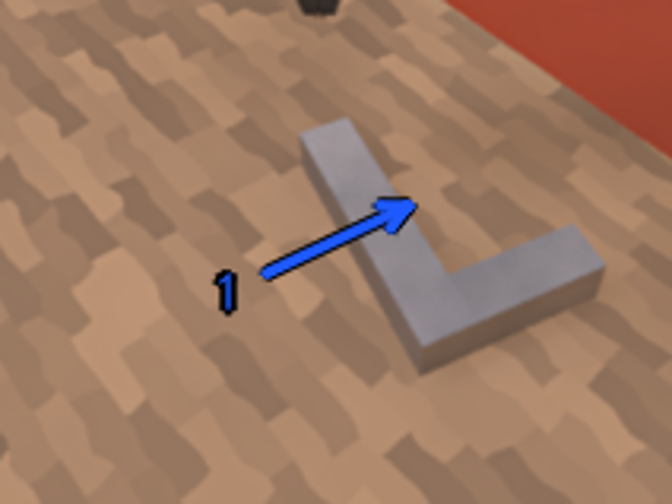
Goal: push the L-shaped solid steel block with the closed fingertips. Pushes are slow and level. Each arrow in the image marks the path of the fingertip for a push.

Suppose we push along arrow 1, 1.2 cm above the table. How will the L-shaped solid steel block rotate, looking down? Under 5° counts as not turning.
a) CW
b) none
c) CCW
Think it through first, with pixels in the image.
The push goes from (266, 273) to (408, 206).
In the image, it goes mostly right.
The center of mass is at (427, 252). Projected to the push's height, it's at (427, 245).
The push's line passes above the center of mass.
Pushing right, above the center of mass, turns it clockwise.
Answer: a
